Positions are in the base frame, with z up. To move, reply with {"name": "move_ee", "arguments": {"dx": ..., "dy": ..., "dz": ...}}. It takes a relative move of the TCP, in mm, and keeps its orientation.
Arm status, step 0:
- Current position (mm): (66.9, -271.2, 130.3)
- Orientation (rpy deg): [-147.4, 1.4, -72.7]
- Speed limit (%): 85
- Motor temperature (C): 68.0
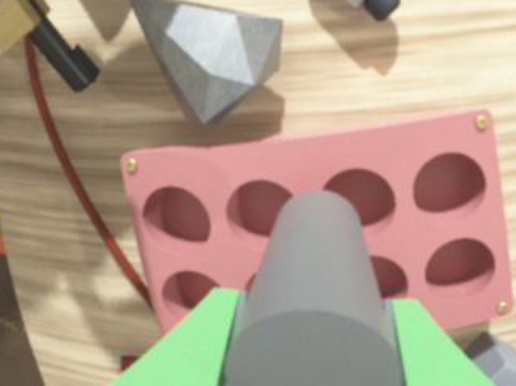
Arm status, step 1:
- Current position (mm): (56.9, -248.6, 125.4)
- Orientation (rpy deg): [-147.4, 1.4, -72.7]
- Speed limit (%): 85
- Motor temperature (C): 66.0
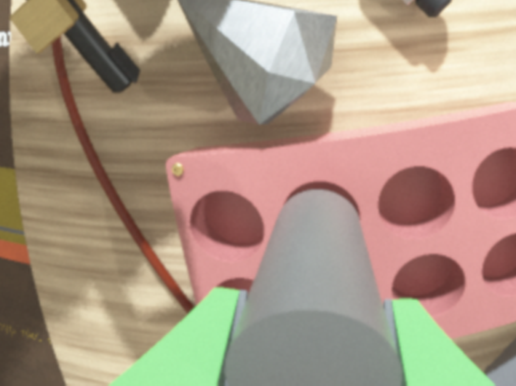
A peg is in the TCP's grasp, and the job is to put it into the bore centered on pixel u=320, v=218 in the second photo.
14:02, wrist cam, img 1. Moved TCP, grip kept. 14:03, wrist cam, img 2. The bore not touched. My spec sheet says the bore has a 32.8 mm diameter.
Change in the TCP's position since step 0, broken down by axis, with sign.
(-10.0, 22.6, -4.9)
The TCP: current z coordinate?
125.4 mm
